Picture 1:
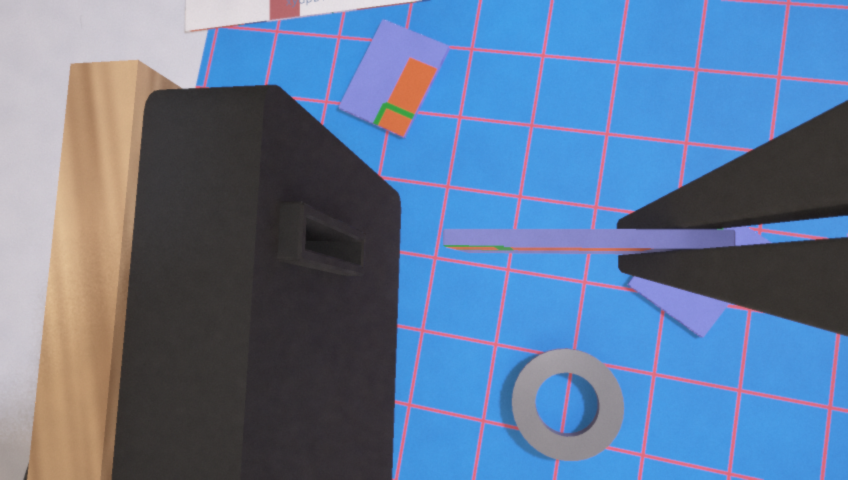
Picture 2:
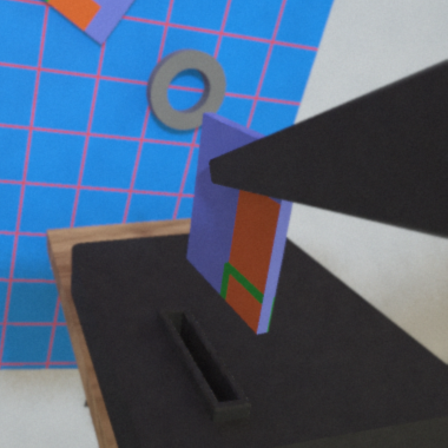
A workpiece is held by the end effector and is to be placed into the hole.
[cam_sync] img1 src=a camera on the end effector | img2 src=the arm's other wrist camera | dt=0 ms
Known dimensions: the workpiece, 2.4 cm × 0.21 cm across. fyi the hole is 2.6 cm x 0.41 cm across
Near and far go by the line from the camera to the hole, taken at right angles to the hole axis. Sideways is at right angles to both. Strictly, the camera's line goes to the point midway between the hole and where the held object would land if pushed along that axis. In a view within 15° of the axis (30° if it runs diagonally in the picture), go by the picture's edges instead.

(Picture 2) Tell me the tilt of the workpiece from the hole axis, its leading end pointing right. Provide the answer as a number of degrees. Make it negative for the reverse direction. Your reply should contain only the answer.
0
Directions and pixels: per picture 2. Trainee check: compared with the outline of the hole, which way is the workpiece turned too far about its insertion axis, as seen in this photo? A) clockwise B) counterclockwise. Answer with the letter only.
B
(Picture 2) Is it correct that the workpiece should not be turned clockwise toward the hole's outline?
No
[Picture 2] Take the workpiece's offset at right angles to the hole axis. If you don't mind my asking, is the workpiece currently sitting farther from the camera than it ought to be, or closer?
closer
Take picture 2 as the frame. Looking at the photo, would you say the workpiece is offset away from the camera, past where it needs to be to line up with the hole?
No
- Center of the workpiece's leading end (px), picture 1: (456, 242)
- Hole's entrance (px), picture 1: (338, 244)
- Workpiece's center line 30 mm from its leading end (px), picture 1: (689, 243)
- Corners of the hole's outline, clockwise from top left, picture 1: (307, 216), (363, 241), (362, 265), (306, 248)
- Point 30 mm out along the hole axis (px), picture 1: (541, 245)
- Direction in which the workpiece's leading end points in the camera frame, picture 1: [-0.98, -0.01, 0.19]
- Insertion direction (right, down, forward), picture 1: [-0.98, -0.01, 0.19]
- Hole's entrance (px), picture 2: (198, 350)
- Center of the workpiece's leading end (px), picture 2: (222, 291)
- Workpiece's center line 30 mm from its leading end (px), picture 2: (244, 140)
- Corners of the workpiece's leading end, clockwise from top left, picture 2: (186, 259), (195, 257), (267, 332), (256, 335)
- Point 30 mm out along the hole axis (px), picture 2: (215, 225)
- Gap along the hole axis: 0.0185 m
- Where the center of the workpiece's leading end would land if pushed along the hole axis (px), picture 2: (210, 367)
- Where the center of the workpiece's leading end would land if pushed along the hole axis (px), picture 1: (327, 241)
